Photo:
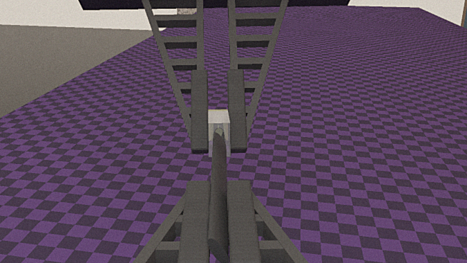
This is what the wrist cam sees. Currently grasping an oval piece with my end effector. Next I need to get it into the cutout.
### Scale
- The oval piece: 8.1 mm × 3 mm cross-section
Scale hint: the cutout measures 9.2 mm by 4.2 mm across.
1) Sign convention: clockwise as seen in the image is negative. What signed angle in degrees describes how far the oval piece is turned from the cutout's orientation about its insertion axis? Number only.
31

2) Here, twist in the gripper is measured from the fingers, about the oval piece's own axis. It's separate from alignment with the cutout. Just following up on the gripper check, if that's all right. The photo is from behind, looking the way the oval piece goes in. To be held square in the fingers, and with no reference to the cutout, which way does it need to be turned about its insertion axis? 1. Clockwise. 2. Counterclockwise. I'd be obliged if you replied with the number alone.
1

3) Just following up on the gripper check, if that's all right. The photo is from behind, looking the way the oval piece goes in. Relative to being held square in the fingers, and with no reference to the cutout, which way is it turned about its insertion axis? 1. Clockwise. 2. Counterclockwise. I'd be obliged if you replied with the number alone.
2

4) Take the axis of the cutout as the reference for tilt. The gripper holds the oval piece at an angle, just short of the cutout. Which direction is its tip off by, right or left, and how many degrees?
Right, 2 degrees

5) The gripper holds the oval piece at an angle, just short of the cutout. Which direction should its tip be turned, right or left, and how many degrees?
Left, 2 degrees

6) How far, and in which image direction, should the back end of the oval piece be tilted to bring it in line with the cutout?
2° to the right

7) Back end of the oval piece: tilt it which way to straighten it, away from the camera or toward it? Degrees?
Toward the camera, 6°

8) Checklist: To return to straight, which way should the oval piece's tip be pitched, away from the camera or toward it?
The tip should be pitched 6° away from the camera.

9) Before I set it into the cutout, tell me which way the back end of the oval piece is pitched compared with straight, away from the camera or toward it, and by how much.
Away from the camera by 6°
